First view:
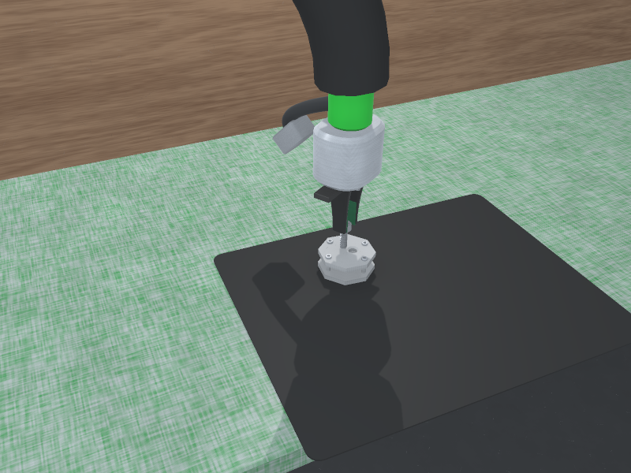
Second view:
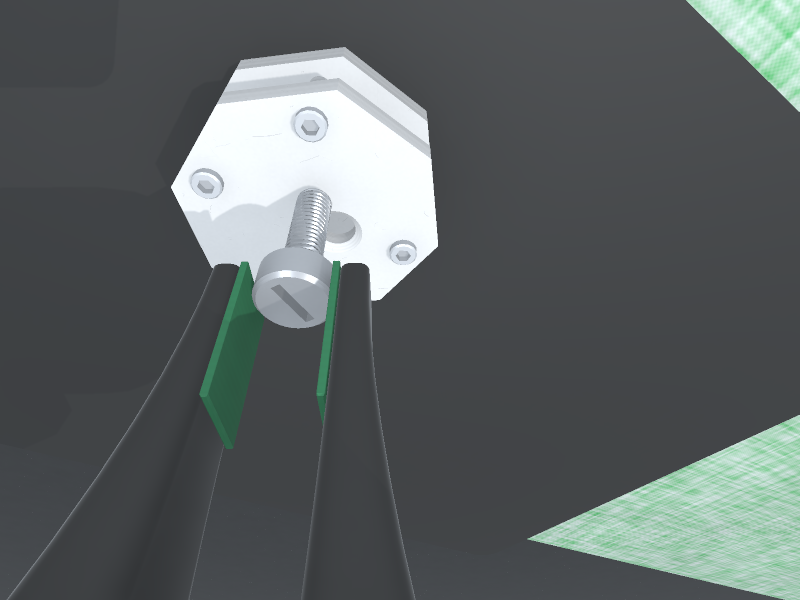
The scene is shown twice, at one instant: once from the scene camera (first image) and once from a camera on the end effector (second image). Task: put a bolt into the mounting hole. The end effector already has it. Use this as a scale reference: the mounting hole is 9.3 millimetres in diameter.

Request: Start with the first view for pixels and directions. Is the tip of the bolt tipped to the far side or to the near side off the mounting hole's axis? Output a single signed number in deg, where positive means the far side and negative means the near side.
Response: 1
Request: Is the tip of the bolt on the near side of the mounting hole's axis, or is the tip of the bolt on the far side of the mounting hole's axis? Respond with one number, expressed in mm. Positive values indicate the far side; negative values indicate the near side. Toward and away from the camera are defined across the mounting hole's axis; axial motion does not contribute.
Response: 1.7
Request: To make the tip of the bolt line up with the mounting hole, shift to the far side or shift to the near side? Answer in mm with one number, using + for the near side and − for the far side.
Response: 1.7
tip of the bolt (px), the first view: [343, 246]
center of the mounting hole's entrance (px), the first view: [352, 249]
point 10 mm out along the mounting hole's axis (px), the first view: [353, 242]
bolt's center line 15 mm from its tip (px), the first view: [343, 235]
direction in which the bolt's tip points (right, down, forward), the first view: [-0.01, 0.81, 0.59]
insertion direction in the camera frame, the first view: [-0.01, 0.82, 0.58]
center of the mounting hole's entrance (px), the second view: [335, 232]
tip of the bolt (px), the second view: [314, 202]
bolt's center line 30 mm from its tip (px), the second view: [294, 297]
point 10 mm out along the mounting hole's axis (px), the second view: [332, 259]
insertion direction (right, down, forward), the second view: [-0.01, -0.71, 0.70]
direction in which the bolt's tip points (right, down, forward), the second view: [0.01, -0.72, 0.69]
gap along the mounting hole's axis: 1.8 mm
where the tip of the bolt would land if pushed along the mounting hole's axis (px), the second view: [315, 197]
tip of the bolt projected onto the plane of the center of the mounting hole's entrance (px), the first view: [343, 248]
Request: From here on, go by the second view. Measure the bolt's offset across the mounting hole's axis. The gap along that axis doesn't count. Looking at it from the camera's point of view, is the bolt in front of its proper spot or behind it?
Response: front
